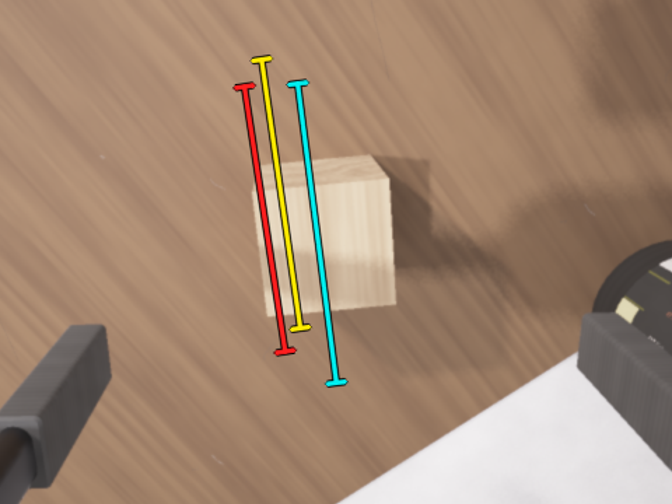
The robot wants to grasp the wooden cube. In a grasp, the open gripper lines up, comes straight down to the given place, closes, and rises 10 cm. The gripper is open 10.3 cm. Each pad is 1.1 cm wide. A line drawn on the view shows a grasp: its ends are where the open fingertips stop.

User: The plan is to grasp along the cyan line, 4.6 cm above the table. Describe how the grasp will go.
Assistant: The fingers miss it, and close on air.
